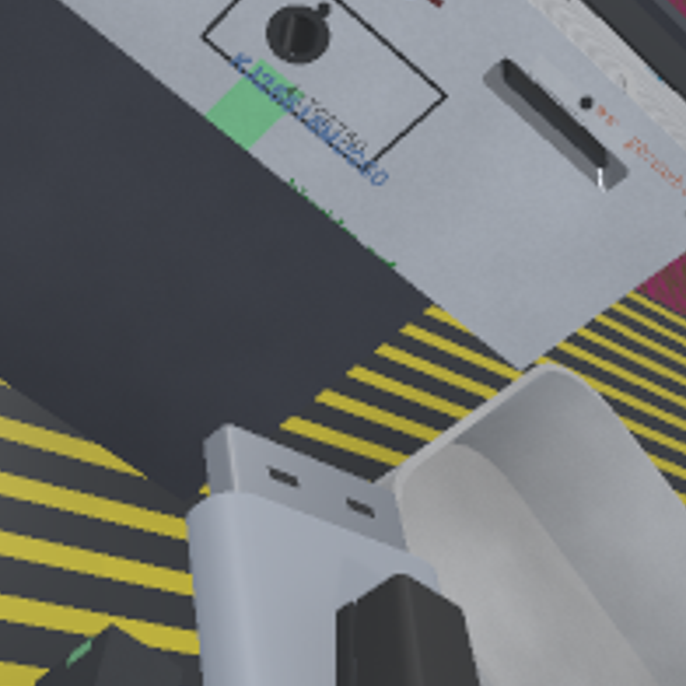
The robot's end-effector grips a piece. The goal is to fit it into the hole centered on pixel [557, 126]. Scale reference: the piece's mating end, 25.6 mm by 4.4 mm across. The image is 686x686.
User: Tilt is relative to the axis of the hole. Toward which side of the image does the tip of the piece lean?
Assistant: Left
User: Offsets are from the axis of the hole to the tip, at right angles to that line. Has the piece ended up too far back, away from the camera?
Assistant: Yes
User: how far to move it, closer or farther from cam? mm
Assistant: closer, 7 mm
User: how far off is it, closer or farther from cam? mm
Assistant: farther, 7 mm
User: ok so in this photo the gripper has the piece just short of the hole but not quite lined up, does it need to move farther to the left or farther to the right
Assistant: farther to the right
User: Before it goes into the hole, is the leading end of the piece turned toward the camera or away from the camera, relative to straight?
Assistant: toward
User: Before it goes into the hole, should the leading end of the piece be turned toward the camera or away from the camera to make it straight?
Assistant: away
